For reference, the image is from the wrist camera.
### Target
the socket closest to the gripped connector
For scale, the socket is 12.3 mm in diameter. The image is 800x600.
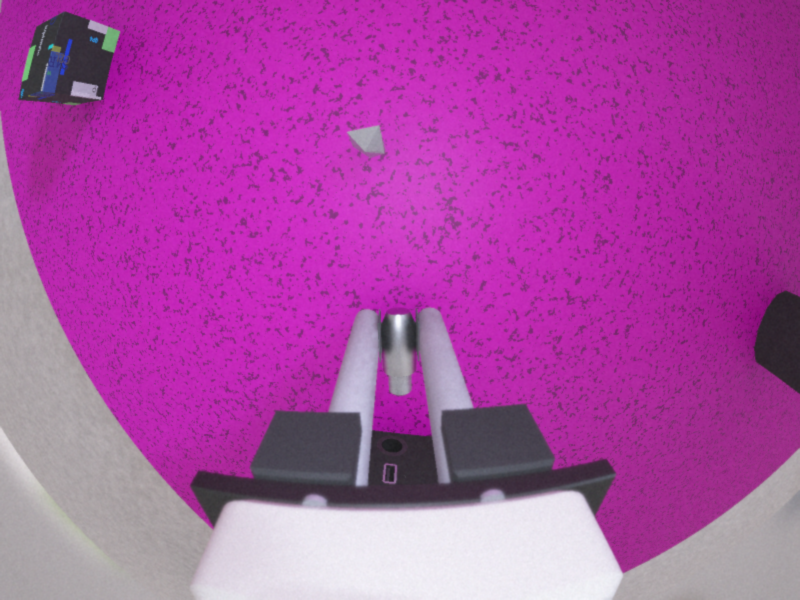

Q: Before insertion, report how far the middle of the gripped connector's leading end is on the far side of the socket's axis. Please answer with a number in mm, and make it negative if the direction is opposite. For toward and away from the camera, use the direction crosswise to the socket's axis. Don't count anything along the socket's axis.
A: -0.9
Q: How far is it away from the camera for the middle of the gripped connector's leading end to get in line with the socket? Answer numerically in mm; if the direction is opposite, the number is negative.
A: 0.9
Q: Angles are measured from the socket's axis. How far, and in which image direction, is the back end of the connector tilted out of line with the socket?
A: 8° to the left
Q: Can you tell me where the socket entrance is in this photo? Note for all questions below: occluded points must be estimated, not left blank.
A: [392, 445]
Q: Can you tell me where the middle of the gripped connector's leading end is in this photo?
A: [400, 391]
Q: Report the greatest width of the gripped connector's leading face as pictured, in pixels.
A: 16 px
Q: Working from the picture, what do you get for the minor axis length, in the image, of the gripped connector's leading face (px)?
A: 9 px
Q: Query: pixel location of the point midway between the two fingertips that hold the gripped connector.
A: [398, 326]
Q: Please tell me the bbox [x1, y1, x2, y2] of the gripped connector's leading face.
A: [392, 387, 408, 395]
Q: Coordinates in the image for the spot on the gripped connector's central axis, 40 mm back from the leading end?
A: [398, 320]
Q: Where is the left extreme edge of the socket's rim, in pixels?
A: [381, 443]
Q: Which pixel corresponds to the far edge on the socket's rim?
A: [393, 438]
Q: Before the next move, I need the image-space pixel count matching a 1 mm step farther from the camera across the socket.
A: 1.1
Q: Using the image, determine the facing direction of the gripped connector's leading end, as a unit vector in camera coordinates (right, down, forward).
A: [0.02, 0.95, 0.31]
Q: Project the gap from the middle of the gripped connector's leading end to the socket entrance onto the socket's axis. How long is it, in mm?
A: 39.6 mm
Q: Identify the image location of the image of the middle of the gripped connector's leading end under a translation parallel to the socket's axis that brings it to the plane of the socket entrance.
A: [392, 446]
